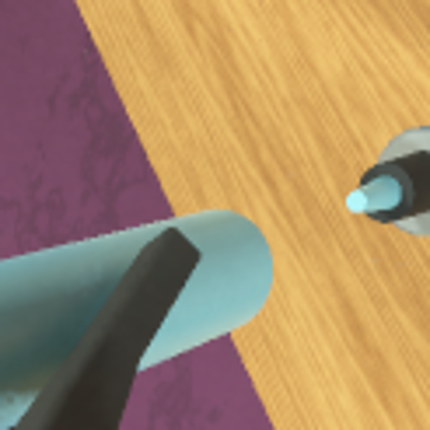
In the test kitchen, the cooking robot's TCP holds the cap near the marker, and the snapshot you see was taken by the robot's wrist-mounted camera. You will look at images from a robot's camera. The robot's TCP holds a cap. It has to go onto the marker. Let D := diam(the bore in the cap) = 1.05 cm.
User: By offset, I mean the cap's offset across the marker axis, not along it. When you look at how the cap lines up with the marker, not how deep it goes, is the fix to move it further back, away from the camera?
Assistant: No
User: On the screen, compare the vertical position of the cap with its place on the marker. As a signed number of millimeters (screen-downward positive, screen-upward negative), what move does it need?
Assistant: -2.8 mm
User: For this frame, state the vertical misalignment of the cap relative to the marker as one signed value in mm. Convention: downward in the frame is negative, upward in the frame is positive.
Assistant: -2.8 mm
